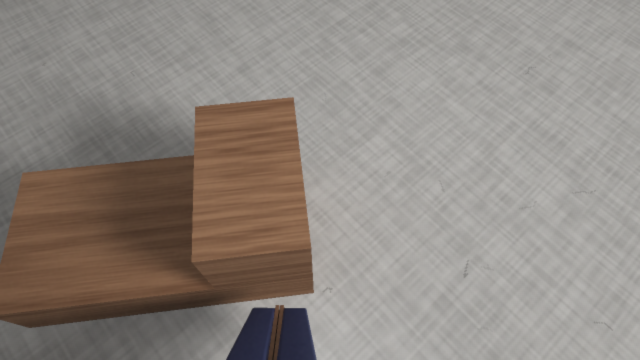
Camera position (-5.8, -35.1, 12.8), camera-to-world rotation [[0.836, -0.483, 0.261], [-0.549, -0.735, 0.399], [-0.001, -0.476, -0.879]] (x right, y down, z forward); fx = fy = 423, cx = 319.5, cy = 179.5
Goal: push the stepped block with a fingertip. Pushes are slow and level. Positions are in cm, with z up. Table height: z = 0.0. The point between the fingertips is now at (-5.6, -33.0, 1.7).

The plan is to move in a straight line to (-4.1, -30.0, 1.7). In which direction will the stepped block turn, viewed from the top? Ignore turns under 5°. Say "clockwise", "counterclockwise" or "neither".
counterclockwise

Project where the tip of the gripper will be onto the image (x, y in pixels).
(273, 201)

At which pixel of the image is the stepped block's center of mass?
(190, 222)

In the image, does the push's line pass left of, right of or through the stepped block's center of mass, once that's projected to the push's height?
Right of it
